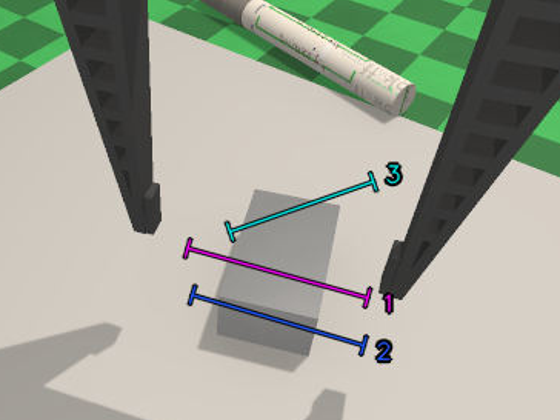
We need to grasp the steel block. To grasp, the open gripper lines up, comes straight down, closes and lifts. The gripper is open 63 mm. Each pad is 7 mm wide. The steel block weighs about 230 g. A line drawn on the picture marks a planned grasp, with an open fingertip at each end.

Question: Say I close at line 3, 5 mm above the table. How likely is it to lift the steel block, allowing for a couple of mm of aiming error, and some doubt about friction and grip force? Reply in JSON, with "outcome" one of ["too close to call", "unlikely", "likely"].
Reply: {"outcome": "unlikely"}
